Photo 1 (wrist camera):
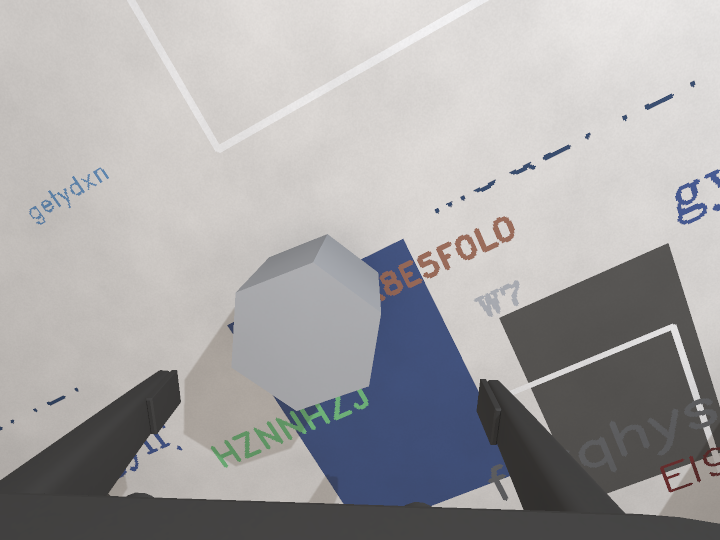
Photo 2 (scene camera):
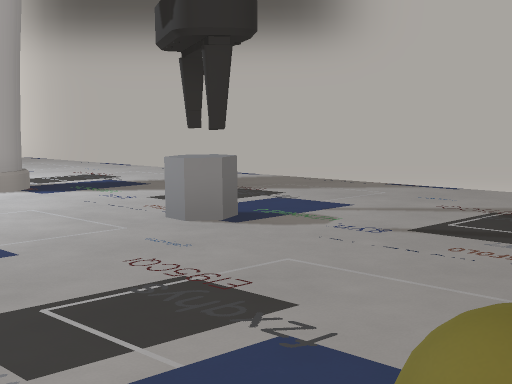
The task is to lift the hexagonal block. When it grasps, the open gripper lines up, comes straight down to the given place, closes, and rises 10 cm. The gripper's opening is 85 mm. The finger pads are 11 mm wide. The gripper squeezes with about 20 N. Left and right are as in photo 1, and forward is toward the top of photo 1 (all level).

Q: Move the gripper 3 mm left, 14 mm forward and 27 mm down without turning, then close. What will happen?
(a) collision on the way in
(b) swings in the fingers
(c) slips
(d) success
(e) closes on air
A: d

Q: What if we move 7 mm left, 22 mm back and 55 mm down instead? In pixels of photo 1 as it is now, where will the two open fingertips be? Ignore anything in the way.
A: [227, 360] and [425, 365]
